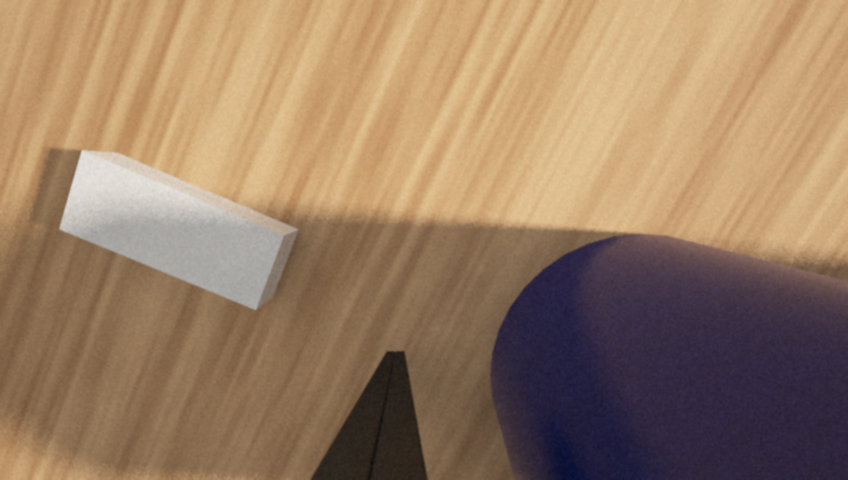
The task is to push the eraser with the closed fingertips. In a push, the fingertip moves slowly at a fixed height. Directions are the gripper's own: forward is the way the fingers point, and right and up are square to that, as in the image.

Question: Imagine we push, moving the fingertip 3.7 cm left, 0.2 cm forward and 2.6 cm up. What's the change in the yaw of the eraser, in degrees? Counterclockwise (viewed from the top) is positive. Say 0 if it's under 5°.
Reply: 0

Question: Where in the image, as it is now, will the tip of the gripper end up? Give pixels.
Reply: [258, 280]

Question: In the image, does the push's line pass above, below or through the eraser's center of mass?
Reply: Through it

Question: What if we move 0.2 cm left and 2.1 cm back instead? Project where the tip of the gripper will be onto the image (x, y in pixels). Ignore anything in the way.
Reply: [378, 424]

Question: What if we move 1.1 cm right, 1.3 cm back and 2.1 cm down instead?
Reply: [435, 472]

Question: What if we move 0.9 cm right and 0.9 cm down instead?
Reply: [427, 401]

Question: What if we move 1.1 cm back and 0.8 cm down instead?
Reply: [394, 423]
